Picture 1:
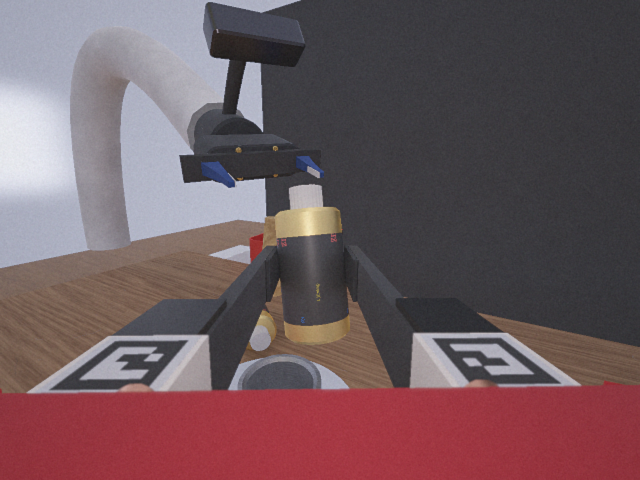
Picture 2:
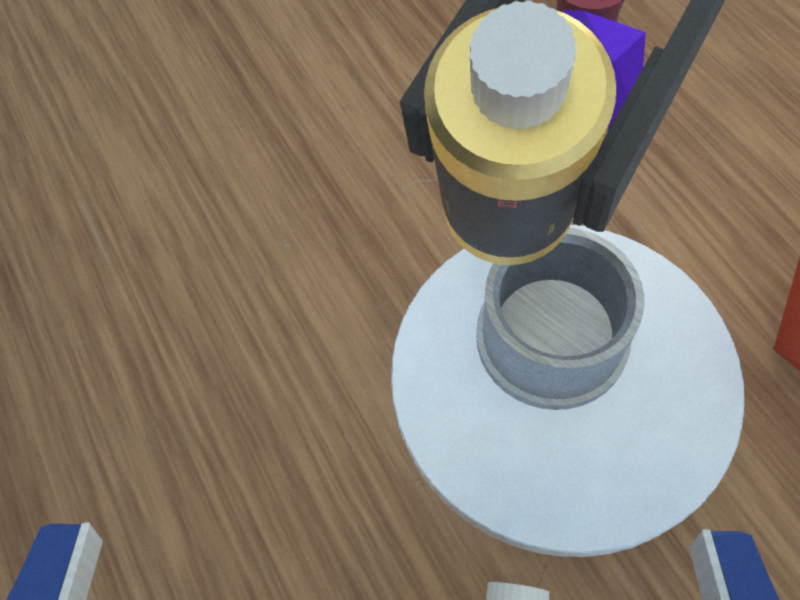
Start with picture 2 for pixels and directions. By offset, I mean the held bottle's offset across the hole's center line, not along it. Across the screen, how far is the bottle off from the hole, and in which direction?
19.5 mm to the left

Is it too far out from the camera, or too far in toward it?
Too far out from the camera, 7.9 mm.

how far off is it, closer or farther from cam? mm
farther, 7.9 mm

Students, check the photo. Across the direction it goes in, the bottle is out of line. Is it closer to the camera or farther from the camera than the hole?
Farther

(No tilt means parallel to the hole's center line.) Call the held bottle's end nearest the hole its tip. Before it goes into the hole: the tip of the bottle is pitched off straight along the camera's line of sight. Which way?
Away from the lens
